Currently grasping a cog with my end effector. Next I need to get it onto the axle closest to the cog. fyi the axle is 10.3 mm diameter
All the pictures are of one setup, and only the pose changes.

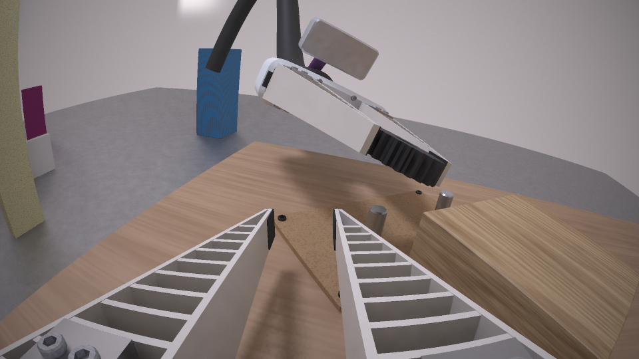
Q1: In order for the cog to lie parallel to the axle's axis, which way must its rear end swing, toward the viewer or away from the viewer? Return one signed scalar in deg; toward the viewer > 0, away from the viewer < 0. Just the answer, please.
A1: 11
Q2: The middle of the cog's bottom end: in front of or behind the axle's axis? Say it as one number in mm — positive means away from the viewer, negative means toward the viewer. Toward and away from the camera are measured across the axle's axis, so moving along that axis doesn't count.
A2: -5
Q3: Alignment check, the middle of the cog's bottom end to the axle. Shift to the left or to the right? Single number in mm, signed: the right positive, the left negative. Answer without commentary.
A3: -3
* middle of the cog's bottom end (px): (394, 163)

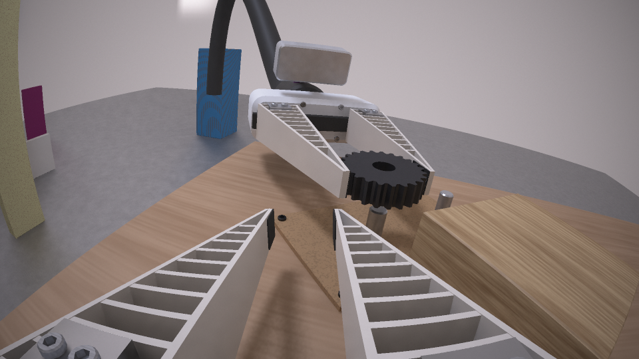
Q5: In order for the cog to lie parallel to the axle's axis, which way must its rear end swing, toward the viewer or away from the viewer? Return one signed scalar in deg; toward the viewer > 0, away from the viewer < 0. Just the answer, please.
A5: -3
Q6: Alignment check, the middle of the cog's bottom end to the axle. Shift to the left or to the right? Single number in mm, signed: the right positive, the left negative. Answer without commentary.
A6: 2
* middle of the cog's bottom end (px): (380, 187)

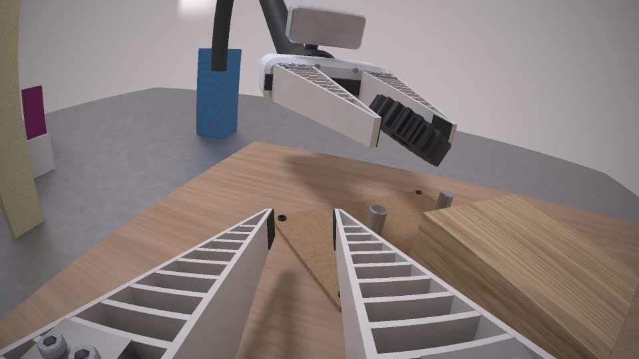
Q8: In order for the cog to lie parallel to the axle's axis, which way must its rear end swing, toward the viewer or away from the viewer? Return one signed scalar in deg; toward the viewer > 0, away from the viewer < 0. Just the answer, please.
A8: 18
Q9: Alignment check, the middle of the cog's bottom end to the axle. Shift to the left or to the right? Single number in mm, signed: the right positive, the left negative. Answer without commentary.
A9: -3
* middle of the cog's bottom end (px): (400, 140)
